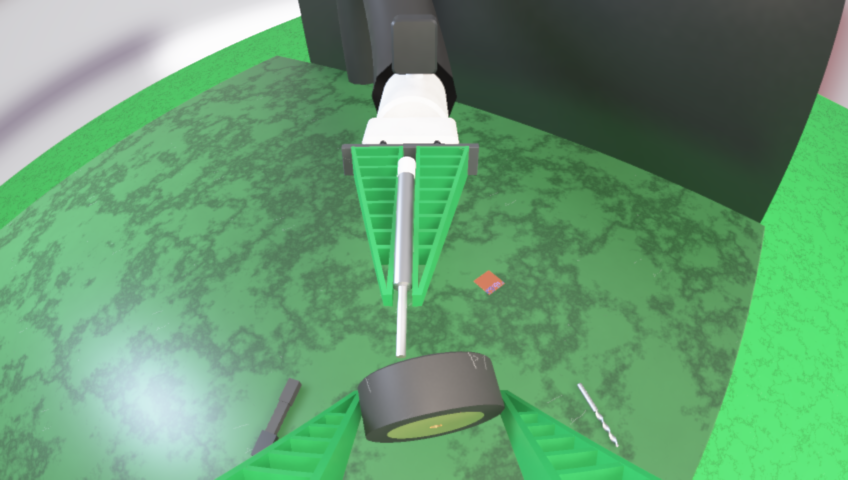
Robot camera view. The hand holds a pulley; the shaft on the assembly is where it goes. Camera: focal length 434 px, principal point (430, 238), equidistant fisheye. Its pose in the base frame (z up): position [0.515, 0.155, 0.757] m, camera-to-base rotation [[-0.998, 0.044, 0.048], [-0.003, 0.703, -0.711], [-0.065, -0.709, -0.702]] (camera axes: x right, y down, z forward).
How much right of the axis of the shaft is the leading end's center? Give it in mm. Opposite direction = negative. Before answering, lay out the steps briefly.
Leading end at (425, 377), shaft at (400, 356)
Gap along the axis ≈ 8.7 mm
Pushed straight on, it lands at (424, 355)
Its miss has a component of 24.0 px right
Scale that way ≈ 2.61 px/mm
Offset = 24.0 / 2.61 = 9.2 mm
Final answer: 9.2
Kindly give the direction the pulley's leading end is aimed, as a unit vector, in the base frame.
[0.20, -0.96, 0.19]
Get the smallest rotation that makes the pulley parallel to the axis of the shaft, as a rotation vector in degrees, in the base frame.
[1, -2, -11]
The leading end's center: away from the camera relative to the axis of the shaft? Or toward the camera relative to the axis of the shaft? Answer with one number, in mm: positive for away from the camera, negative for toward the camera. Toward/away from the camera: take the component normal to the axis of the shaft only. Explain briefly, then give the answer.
Leading end at (425, 377), shaft at (400, 356)
Gap along the axis ≈ 8.7 mm
Pushed straight on, it lands at (424, 355)
Its miss has a component of 1.3 px toward the camera
Scale that way ≈ 0.86 px/mm
Offset = 1.3 / 0.86 = 1.5 mm
Final answer: -1.5
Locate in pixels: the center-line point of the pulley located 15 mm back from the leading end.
(433, 415)
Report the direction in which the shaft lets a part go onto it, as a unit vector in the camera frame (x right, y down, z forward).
[-0.01, -0.82, 0.57]
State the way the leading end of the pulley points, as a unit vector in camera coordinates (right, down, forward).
[-0.21, -0.80, 0.56]
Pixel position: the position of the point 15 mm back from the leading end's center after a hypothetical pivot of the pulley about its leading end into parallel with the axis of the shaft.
(425, 415)
